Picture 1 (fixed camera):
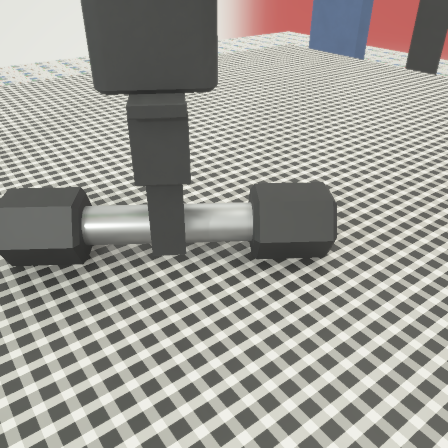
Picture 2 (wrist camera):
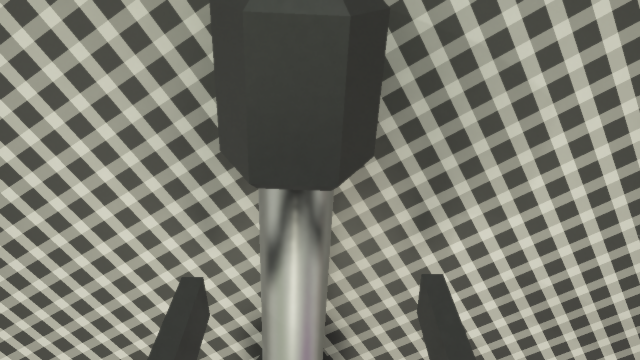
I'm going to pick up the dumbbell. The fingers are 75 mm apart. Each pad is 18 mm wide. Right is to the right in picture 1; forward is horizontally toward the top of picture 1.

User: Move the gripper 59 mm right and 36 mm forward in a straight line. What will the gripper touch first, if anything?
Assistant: The dumbbell
